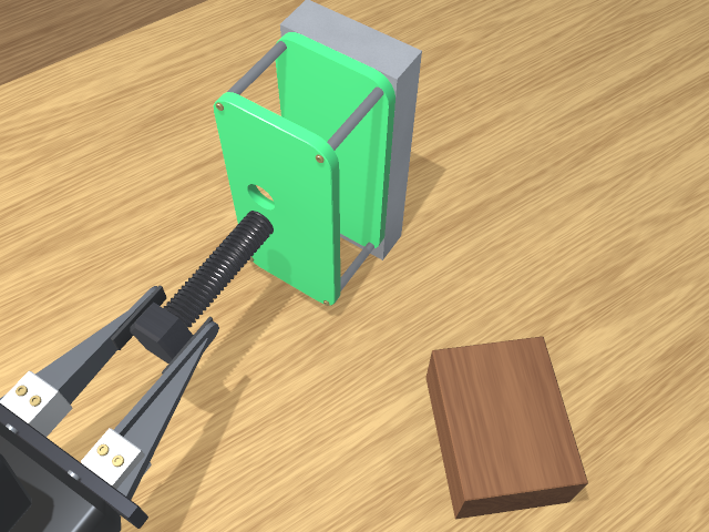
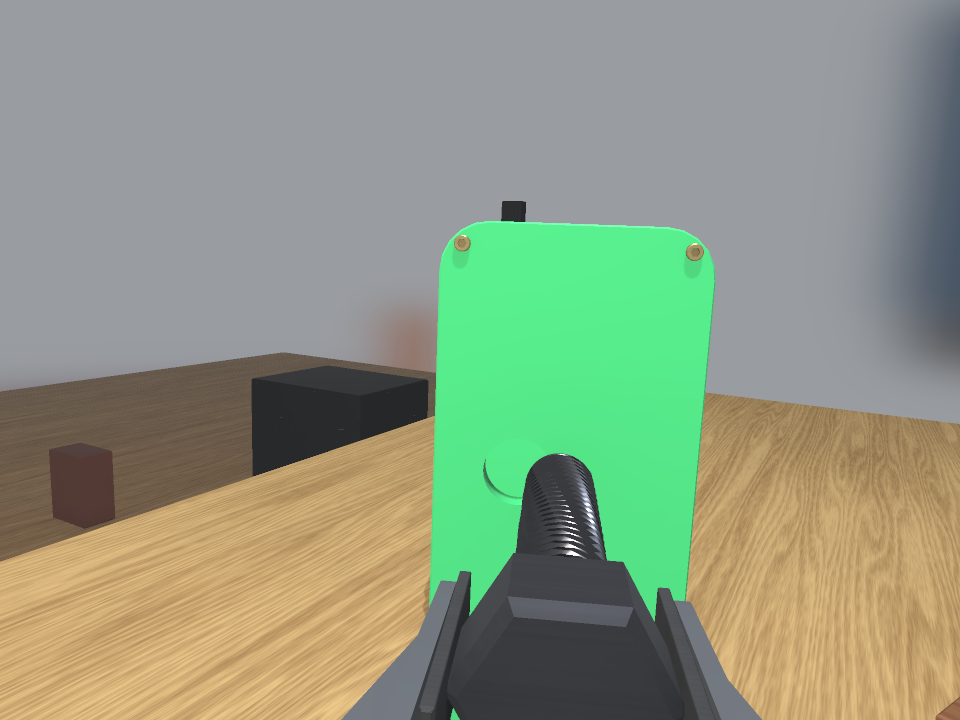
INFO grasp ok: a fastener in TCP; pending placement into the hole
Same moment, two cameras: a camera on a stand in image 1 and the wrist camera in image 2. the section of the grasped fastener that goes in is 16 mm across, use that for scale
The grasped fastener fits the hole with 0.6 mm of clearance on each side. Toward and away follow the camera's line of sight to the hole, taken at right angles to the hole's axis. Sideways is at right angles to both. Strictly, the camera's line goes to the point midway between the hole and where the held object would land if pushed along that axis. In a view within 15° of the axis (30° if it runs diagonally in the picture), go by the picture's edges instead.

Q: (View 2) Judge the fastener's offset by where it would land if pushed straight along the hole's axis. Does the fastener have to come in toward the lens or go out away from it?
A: out
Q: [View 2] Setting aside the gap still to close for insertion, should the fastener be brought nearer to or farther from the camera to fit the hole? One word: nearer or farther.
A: farther
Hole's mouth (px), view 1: (261, 197)
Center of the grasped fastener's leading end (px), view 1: (261, 221)
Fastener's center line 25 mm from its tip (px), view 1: (229, 257)
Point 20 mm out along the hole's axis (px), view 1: (236, 224)
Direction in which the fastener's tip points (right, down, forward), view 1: [0.55, -0.71, 0.44]
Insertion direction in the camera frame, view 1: [0.55, -0.71, 0.44]
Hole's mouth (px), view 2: (517, 472)
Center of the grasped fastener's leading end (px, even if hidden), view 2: (559, 485)
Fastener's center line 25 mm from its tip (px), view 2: (559, 526)
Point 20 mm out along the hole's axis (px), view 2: (512, 499)
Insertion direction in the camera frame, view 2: [0.10, -0.16, 0.98]
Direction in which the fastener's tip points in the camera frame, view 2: [0.10, -0.16, 0.98]
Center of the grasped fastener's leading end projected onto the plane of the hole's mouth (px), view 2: (558, 468)
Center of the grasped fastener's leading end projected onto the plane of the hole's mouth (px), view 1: (277, 204)
